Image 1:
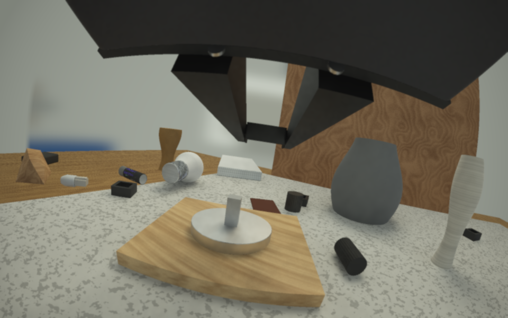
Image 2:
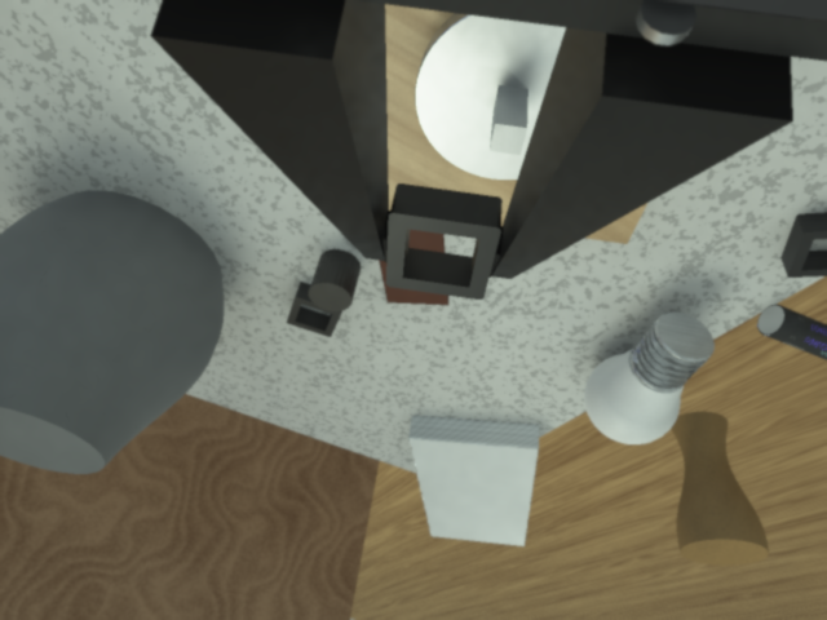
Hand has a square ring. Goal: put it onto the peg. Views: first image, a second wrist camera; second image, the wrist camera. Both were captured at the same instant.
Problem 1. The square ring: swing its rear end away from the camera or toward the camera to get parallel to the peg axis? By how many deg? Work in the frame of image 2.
0 deg

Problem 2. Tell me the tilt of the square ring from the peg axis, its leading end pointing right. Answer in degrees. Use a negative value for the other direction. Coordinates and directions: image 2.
0

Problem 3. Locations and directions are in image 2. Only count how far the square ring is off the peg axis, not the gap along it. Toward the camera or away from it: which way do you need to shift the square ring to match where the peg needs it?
Away
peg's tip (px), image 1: (235,196)
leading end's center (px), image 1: (264,141)
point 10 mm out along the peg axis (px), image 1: (236,182)
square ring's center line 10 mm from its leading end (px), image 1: (267,126)
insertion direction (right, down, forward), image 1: [-0.15, 0.98, 0.12]
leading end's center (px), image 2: (443,228)
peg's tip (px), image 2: (508,139)
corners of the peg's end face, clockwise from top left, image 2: (494,123), (527,128), (520,155), (489,150)
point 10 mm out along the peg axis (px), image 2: (506,161)
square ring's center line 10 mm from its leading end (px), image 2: (439,258)
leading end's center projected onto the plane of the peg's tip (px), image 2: (458,131)
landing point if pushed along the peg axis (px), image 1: (255,200)

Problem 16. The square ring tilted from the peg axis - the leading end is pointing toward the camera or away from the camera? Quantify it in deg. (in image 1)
0 deg

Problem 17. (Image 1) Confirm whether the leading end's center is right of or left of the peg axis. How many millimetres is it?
right, 13.9 mm

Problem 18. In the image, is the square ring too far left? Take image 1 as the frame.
No

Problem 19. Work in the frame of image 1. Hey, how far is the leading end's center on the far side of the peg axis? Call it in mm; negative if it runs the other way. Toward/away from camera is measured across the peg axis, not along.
-1.2

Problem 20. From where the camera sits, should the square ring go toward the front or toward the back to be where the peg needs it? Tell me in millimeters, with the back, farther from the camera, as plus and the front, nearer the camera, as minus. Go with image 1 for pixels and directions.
+1.2 mm
